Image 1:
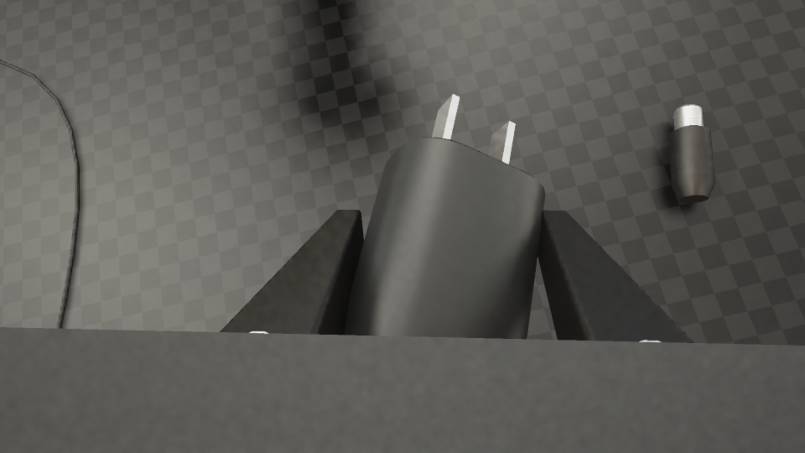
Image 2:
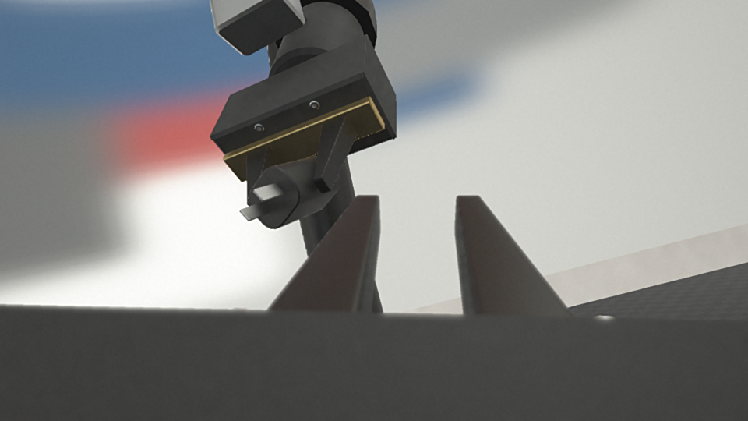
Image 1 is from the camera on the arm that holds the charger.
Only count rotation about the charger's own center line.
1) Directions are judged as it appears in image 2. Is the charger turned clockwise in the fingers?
No
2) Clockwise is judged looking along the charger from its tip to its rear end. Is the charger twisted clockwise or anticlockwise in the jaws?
Anticlockwise
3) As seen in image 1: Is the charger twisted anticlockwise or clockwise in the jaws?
Clockwise
